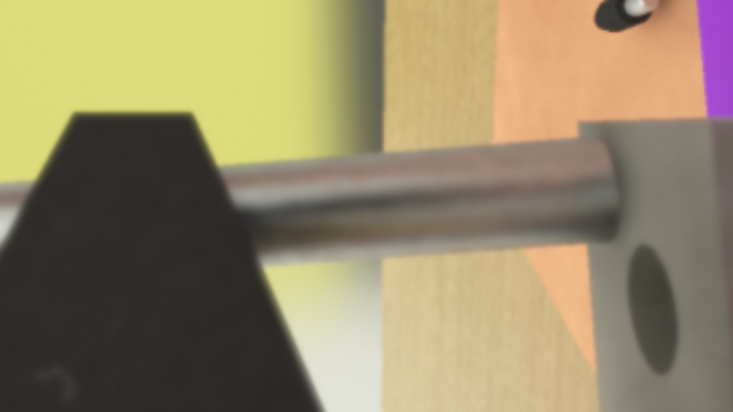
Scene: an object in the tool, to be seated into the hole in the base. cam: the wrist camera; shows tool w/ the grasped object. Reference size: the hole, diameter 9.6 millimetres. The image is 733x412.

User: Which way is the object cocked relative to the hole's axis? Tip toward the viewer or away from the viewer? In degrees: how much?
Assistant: toward, 3.7 degrees

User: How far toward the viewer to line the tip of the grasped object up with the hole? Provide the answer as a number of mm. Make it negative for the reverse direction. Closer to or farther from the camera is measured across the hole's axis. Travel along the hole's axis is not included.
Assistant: 6

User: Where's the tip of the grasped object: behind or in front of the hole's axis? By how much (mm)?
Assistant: behind, 6 mm

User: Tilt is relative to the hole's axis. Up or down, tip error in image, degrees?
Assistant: Up 2.6°

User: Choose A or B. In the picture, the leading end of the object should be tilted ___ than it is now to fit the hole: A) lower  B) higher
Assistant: A

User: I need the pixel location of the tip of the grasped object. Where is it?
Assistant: (601, 188)

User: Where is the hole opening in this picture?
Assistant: (651, 308)

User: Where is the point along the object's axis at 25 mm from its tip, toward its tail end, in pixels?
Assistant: (304, 210)

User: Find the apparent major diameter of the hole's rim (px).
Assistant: 132 px

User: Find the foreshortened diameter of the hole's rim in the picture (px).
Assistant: 46 px

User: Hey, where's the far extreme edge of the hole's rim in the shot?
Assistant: (628, 305)

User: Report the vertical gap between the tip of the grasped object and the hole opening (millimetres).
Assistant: 1 mm

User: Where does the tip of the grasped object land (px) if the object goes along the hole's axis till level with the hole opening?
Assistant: (607, 188)

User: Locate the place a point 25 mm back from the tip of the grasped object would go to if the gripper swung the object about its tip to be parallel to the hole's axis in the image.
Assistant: (304, 196)
